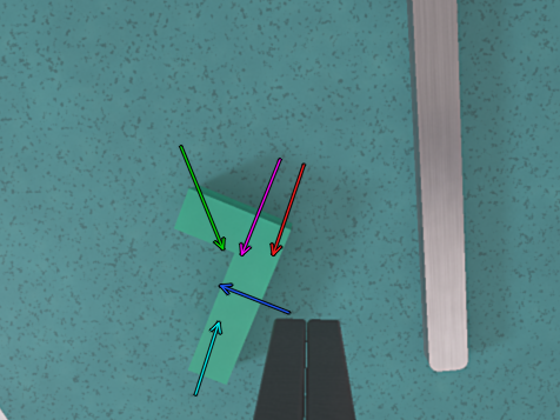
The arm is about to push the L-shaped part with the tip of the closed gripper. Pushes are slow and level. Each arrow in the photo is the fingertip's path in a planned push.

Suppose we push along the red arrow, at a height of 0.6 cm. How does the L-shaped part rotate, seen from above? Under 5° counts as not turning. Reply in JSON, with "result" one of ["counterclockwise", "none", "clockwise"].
{"result": "clockwise"}

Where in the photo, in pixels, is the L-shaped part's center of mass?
(234, 275)

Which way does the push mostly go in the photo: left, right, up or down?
down
